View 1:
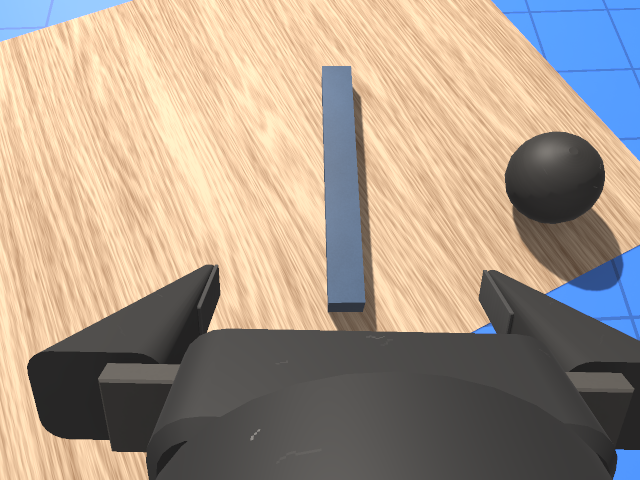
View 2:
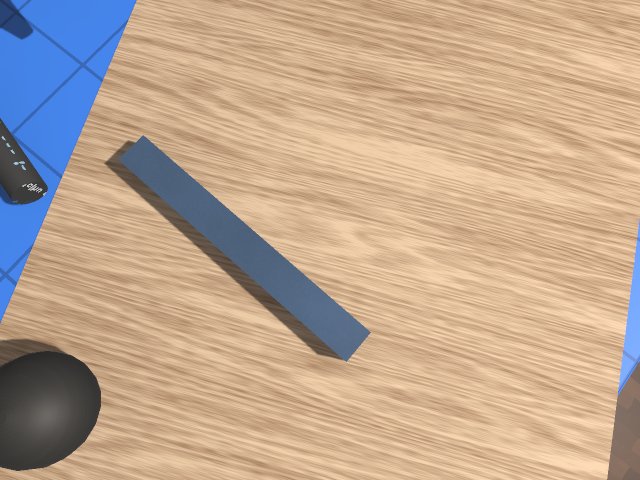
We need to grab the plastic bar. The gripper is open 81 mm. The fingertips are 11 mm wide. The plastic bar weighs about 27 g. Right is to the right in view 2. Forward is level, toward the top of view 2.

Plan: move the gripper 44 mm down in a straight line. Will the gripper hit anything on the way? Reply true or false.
false
